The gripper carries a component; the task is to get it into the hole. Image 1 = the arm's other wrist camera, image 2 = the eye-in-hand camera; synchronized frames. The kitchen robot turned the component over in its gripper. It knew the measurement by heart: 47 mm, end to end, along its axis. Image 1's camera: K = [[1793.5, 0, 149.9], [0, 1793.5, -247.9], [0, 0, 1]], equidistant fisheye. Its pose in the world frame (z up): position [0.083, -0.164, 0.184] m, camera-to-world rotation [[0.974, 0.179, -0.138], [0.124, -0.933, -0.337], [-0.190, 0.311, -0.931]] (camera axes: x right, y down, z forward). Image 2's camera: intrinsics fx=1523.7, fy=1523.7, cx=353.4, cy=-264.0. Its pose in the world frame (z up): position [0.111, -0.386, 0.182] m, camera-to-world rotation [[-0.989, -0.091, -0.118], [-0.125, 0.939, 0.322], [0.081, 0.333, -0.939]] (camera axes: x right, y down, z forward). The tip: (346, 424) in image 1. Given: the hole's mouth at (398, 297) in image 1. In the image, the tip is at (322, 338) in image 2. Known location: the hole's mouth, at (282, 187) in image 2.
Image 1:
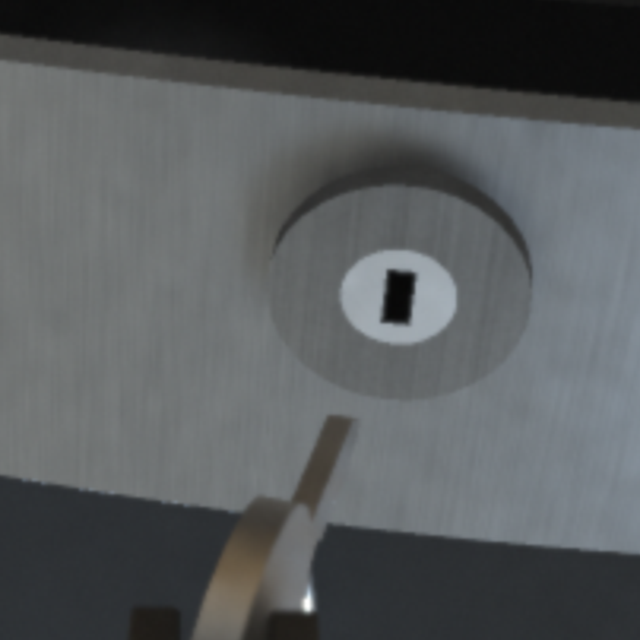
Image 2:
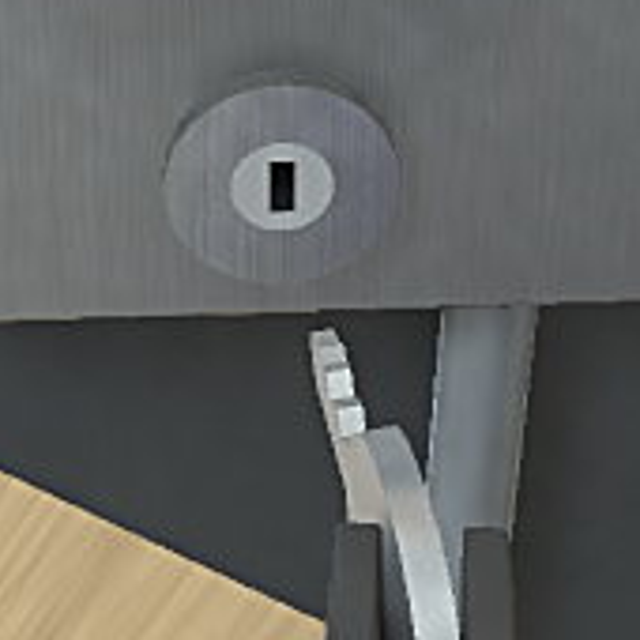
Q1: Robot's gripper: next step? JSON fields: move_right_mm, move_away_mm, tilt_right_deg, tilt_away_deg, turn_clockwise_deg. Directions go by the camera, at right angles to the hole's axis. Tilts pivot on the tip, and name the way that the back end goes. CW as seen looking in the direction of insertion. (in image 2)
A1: {"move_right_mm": -3.2, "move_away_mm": -1.9, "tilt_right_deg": -8, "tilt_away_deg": -1, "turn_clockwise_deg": 2}
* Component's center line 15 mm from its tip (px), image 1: (304, 525)
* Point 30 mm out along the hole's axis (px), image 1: (374, 483)
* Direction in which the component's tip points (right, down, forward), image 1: [0.33, -0.29, 0.90]
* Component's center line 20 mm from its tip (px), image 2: (365, 487)
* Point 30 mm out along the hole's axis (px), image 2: (293, 368)
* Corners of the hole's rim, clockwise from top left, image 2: (269, 162), (296, 161), (295, 211), (268, 212)
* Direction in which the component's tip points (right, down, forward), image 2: [-0.22, -0.33, 0.92]
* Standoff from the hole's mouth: 23.9 mm
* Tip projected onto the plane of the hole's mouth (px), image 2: (309, 198)
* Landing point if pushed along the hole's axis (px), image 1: (368, 281)
